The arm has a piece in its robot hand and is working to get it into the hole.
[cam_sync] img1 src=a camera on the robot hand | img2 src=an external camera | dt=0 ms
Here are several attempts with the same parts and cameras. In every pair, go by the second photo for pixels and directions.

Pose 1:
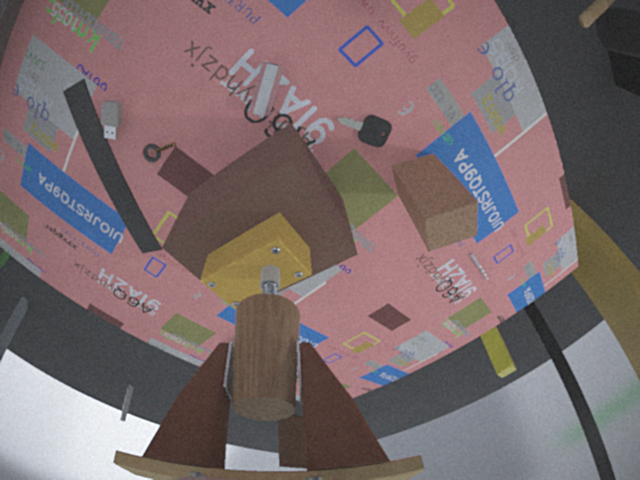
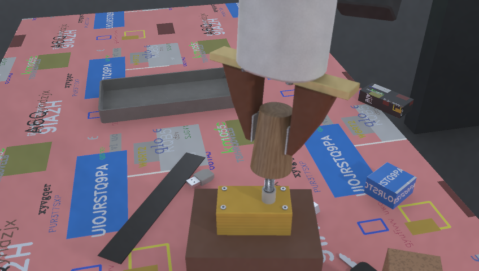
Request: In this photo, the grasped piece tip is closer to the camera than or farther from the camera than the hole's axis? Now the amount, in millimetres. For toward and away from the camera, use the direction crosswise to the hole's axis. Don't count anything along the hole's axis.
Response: 0 mm
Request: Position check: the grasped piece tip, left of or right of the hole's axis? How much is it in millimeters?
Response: 0 mm
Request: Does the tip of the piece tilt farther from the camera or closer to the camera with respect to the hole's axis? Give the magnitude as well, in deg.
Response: 4° closer
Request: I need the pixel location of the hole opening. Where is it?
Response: (269, 189)
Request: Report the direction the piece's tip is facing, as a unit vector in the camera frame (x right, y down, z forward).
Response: [-0.05, 0.86, 0.51]

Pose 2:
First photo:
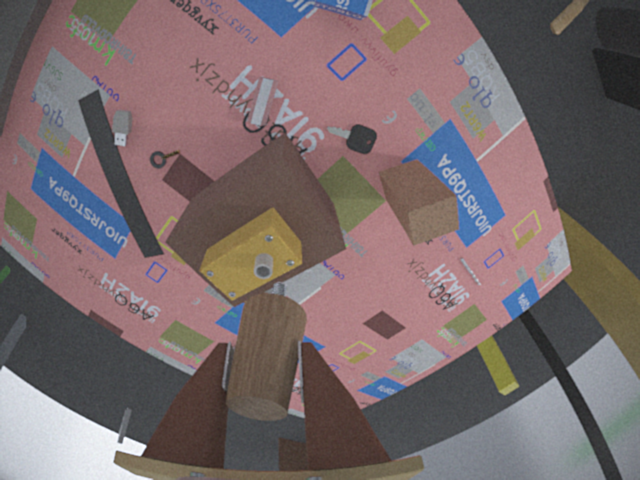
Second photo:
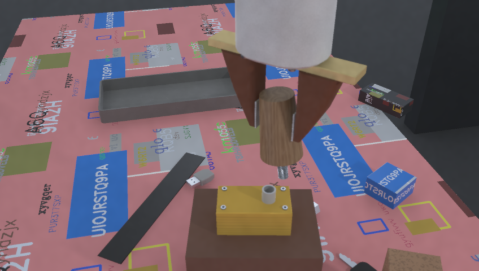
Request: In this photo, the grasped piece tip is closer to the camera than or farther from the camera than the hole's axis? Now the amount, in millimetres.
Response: 3 mm closer
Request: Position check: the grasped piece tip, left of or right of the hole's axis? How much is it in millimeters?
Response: 11 mm right
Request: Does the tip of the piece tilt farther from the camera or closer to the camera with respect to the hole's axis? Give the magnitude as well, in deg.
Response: 3° closer
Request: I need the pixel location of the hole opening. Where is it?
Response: (269, 189)
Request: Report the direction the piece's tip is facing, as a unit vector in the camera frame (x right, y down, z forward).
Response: [0.11, 0.85, 0.51]

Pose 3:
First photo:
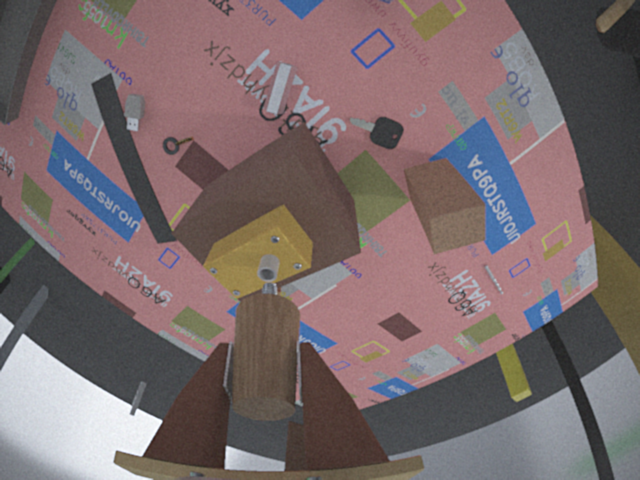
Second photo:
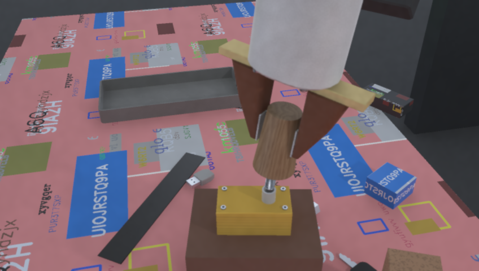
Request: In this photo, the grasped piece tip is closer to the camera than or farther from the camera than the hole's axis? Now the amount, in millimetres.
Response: 4 mm closer
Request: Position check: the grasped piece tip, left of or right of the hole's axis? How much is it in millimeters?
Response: 0 mm
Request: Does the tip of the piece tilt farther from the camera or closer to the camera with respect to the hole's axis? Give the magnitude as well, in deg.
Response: 1° farther
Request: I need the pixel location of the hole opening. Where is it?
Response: (269, 189)
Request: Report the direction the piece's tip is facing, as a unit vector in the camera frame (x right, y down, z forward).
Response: [-0.11, 0.80, 0.58]

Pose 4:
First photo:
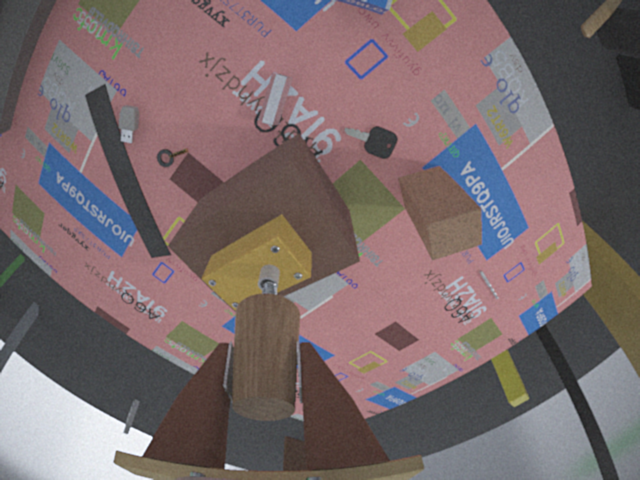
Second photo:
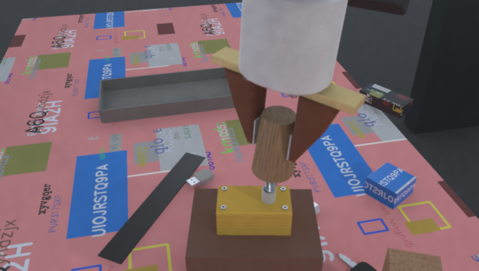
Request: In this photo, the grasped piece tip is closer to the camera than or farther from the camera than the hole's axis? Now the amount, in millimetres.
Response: 1 mm closer
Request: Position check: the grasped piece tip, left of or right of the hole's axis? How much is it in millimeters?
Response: 1 mm right
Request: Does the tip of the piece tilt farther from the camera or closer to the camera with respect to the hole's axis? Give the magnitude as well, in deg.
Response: 2° farther
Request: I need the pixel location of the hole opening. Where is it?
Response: (269, 189)
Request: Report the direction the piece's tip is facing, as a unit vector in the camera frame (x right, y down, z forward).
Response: [-0.05, 0.80, 0.60]

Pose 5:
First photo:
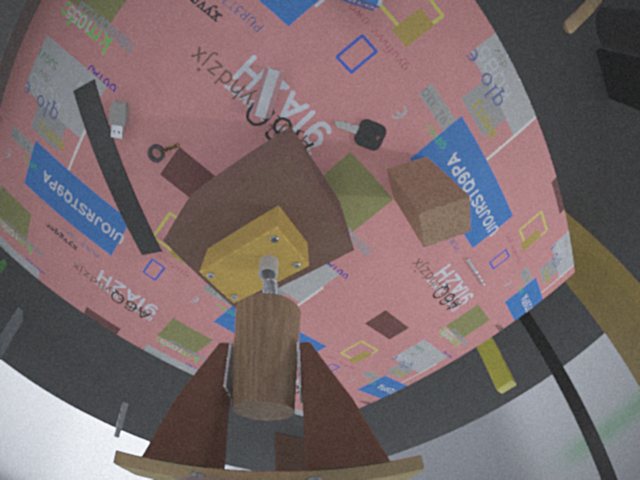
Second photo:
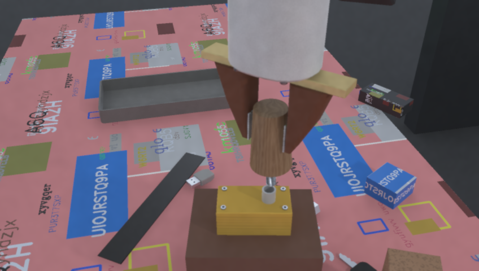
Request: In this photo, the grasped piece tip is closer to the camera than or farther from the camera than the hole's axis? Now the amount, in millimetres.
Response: 1 mm closer
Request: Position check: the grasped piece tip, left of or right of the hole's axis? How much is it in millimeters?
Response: 1 mm right
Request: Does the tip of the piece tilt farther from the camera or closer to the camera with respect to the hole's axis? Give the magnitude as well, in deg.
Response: 2° farther
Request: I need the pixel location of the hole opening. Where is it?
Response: (269, 189)
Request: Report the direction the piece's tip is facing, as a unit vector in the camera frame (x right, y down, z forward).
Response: [0.04, 0.80, 0.60]

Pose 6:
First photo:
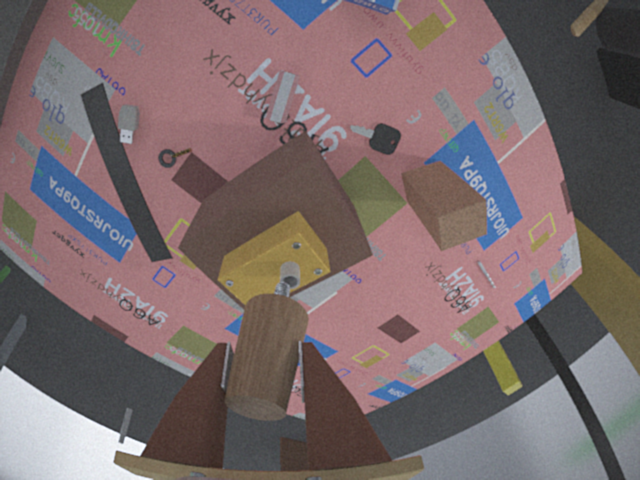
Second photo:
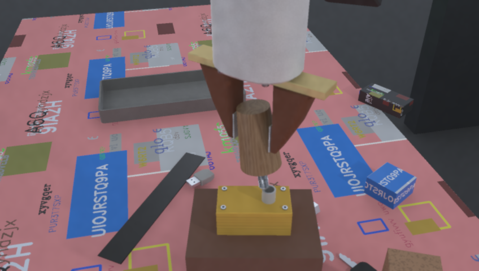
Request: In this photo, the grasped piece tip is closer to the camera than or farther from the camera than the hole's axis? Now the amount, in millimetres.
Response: 1 mm farther
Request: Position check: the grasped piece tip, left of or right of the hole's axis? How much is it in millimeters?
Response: 4 mm left
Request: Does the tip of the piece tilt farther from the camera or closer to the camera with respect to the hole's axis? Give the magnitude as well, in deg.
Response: 4° closer
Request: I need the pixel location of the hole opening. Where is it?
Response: (269, 189)
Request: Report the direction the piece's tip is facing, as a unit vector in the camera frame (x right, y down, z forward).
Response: [0.14, 0.86, 0.50]
